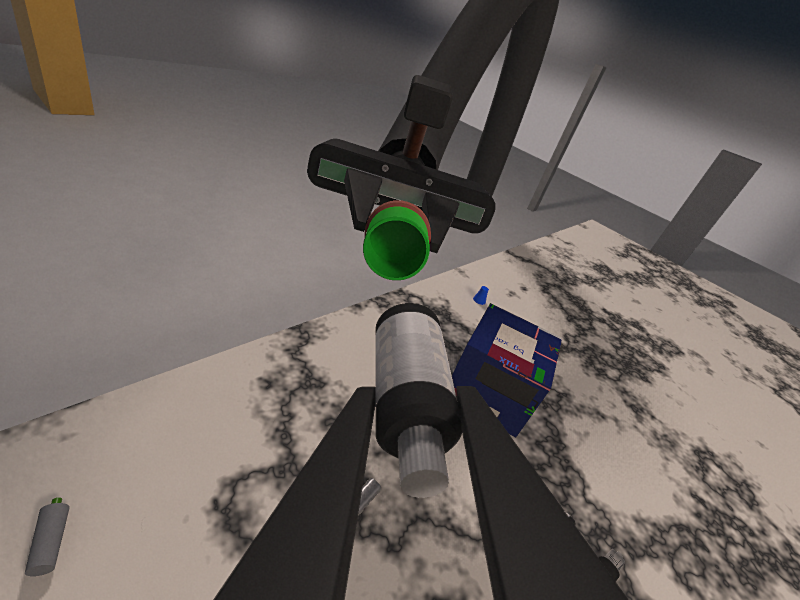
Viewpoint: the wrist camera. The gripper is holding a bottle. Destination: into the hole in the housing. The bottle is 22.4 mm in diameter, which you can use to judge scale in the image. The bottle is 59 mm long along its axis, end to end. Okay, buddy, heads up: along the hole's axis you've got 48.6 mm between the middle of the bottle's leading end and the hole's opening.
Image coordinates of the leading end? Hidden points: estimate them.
(407, 326)
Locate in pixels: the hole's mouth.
(396, 250)
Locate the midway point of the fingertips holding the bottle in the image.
(415, 393)
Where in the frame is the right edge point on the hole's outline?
(426, 251)
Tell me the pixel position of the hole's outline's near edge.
(397, 220)
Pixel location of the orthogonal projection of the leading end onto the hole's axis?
(391, 296)
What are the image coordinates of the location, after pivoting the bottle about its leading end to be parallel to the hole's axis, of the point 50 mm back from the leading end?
(405, 429)
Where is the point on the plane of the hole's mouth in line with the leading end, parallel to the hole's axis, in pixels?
(408, 273)
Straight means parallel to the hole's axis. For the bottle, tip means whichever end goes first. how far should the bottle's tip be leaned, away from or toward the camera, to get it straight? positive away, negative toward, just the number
+8°
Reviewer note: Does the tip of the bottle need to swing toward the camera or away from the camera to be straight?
The tip needs to swing 8° away from the camera.
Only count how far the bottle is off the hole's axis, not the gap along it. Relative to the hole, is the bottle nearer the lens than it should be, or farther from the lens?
Farther
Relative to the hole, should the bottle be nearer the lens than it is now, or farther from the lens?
Nearer
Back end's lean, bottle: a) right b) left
a
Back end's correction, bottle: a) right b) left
b
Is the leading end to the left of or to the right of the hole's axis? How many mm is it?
Right, 6 mm
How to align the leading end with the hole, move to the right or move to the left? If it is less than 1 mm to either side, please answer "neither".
Left
